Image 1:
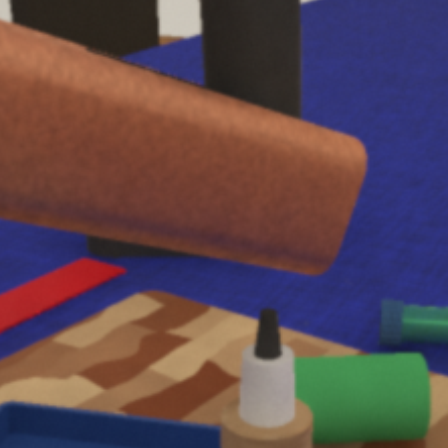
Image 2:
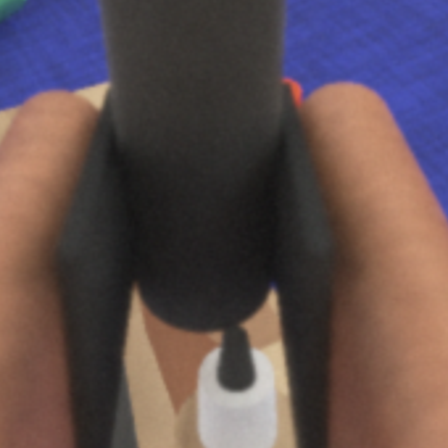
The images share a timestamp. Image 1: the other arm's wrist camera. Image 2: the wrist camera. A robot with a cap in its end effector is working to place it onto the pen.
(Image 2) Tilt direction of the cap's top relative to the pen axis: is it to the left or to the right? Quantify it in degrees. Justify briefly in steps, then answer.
Bottom at [204, 276]
30 mm back along its center line: [195, 80]
If it were straight, that would be at [191, 68]
The difference has a component of 4.3 px to the right
At about 10.78 px/mm, that's 4.3 / 10.78 = 0.4 mm
Its top leans asin(0.4 / 30) = 1° that way, so its bottom points to the left
So: Right, 1°
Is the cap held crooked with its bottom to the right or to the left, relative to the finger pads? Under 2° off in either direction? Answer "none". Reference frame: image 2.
none
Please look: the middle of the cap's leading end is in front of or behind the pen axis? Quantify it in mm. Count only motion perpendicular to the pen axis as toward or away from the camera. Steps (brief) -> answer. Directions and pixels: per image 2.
Image 2: bottom at [204, 276], pen at [235, 335]
Image 1: bottom at [257, 245], pen at [268, 311]
Let g be the gap along the axis, d the offset away from image 2's camera, and s the offset to the right in image 2
s ≈ -3.3 mm
In image 2 it looks 6.8 mm out along the axis: 0.59 g + 0.81 d + 0.02 s = 6.8
In image 1 it looks 11.7 mm out along the axis: 0.91 g + 0.25 d - 0.33 s = 11.7
Solving: g = 11.7 mm, d = 0.0 mm
So: 0.0 mm
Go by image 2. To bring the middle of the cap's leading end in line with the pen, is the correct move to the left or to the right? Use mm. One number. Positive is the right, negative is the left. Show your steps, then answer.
Bottom at [204, 276], pen at [235, 335]
Gap along the axis ≈ 11.7 mm
Pushed straight on, it lands at [208, 337]
Its miss has a component of 27.0 px to the left
Scale that way ≈ 8.11 px/mm
Offset = 27.0 / 8.11 = 3.3 mm
So: 3.3
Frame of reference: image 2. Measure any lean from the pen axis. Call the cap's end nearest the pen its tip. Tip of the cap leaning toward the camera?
No
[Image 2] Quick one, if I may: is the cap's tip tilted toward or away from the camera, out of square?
Away
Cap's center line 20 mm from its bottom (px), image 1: [254, 134]
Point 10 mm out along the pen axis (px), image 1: [269, 260]
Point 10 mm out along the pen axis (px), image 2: [233, 283]
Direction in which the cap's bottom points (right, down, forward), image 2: [0.05, 0.69, 0.72]
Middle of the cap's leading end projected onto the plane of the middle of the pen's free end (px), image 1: [257, 305]
